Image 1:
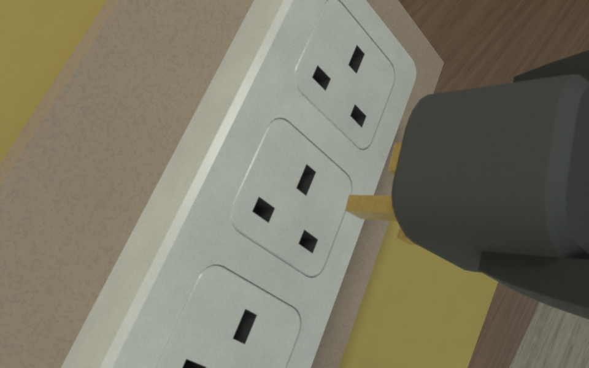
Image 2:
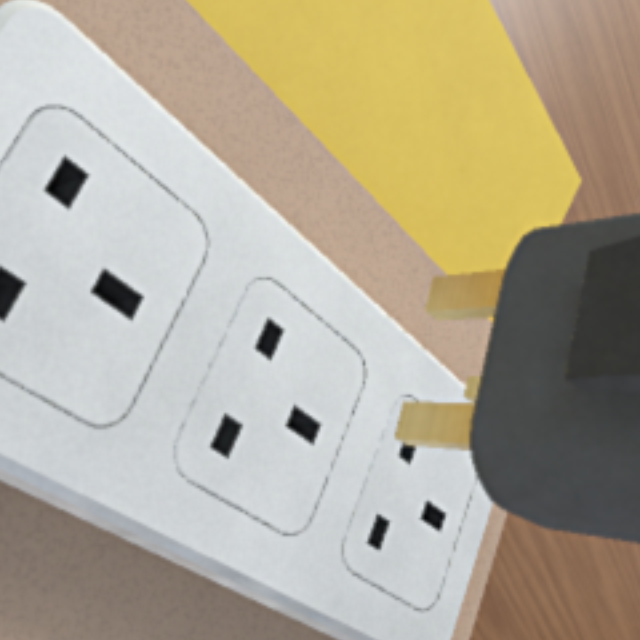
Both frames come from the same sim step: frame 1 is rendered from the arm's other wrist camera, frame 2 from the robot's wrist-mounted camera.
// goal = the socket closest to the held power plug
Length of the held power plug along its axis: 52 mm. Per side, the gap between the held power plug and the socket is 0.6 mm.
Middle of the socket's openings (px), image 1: (297, 200)
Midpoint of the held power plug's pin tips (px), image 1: (388, 186)
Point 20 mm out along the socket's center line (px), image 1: (344, 201)
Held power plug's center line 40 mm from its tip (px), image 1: (545, 187)
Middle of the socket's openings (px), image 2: (280, 408)
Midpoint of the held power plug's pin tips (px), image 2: (452, 379)
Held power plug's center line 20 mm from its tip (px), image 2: (555, 380)
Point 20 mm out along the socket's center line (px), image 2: (349, 412)
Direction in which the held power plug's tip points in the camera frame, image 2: [-0.69, 0.00, 0.72]
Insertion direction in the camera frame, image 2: [-0.69, 0.00, 0.72]
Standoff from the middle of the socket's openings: 40.5 mm
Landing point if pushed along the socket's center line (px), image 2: (296, 378)
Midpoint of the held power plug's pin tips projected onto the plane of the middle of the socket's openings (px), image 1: (283, 185)

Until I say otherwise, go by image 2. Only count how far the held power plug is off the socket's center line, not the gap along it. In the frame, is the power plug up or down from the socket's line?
It's up from the line in the frame.

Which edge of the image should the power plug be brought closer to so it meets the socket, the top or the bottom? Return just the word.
bottom

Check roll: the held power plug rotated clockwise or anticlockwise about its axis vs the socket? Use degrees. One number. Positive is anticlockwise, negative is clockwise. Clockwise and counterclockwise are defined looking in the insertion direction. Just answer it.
+9.1

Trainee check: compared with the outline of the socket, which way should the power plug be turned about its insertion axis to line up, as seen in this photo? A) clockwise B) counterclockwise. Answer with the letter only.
A

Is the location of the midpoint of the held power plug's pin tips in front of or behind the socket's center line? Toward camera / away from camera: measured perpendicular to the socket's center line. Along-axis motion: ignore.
Behind

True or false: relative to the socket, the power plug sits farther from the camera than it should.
True

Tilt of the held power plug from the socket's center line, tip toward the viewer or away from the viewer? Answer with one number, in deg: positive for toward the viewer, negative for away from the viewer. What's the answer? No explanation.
0.0
